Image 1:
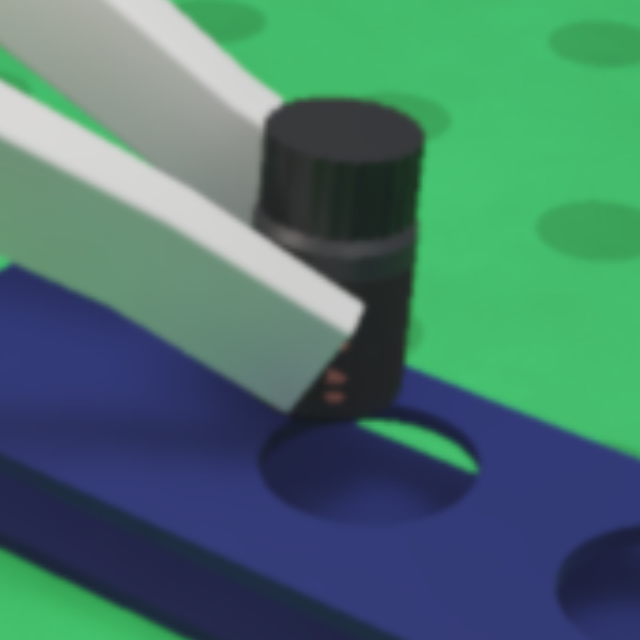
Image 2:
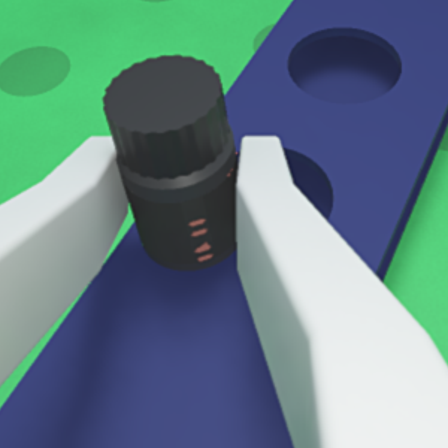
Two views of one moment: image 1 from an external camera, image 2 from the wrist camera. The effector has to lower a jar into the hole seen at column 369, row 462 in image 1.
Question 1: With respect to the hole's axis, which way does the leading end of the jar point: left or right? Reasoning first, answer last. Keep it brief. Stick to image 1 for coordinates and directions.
Leading end at [320, 388]
30 mm back along its center line: [338, 203]
If it were straight, that would be at [321, 207]
The difference has a component of 16.2 px right
At about 7.14 px/mm, that's 16.2 / 7.14 = 2.3 mm
Its tail end leans asin(2.3 / 30) = 4° that way, so its leading end points left
So: Left
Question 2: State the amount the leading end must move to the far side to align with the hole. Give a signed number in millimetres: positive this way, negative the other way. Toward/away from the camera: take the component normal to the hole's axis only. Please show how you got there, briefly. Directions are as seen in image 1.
Image 1: leading end at [320, 388], hole at [369, 462]
Image 2: leading end at [195, 232], hole at [266, 196]
Let g be the gap along the axis, d the offset away from image 1's camera, and s the offset to the right in image 1
s ≈ -7.2 mm
In image 1 it looks 10.6 mm out along the axis: 0.83 g + 0.55 d + 0.01 s = 10.6
In image 2 it looks -16.3 mm across the axis (right is positive): -0.99 d - 0.17 s = -16.3
Solving: g = 1.1 mm, d = 17.7 mm
So: -17.7
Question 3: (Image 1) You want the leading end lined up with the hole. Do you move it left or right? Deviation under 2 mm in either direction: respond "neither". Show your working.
Leading end at [320, 388], hole at [369, 462]
Gap along the axis ≈ 1.0 mm
Pushed straight in, it lands at [320, 394]
Its miss has a component of 49.9 px left
Scale that way ≈ 6.98 px/mm
Offset = 49.9 / 6.98 = 7.1 mm
So: Right
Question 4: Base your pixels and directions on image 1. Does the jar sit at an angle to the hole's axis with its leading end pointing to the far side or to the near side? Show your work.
If it were straight, the jar would be seen about 58° from end-on
It's seen about 61° from end-on
Its tail end leans 61 - 58 = 3° to the far side, so its leading end points to the near side
So: Near side
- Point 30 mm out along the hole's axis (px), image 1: [373, 276]
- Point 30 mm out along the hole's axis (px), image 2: [262, 106]
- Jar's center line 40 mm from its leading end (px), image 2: [163, 98]
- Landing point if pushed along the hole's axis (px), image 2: [195, 235]
